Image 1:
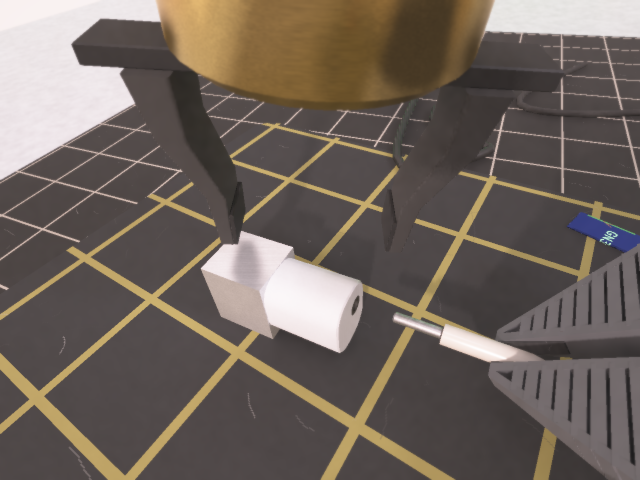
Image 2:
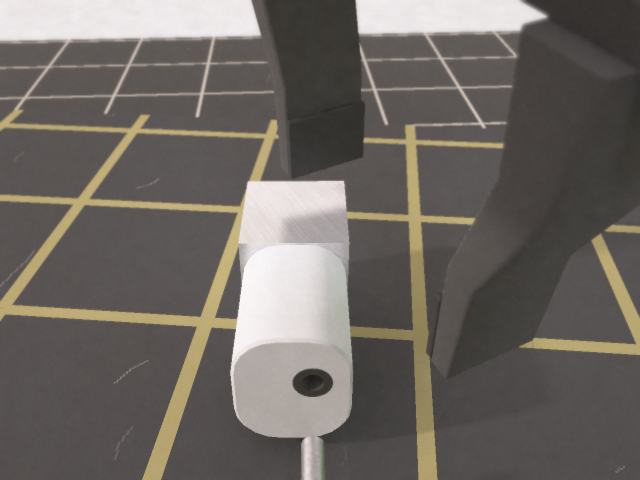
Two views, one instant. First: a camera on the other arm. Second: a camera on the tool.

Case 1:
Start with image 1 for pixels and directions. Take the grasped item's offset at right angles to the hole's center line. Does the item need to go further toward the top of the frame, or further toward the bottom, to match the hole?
Further toward the bottom
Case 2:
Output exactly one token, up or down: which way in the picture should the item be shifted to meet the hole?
down
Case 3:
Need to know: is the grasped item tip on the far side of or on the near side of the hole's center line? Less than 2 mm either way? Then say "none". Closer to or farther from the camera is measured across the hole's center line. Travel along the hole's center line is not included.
none
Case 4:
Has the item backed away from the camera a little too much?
No
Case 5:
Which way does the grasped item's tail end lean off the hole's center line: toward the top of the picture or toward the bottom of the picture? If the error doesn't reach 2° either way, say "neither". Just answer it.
neither
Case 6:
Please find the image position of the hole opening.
(355, 305)
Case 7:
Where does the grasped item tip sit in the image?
(393, 316)
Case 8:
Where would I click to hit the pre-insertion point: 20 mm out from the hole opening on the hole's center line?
(405, 323)
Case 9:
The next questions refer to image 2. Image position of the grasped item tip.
(312, 440)
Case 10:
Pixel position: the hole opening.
(312, 382)
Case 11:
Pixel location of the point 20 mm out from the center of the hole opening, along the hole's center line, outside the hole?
(313, 468)
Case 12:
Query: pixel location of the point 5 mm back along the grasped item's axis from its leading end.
(313, 464)
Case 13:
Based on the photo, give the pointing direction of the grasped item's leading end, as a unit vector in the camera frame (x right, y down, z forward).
[-0.01, -0.57, 0.82]
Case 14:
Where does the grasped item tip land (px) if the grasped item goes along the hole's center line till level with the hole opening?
(312, 377)
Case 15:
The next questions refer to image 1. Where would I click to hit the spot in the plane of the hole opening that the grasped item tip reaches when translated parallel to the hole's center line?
(355, 302)
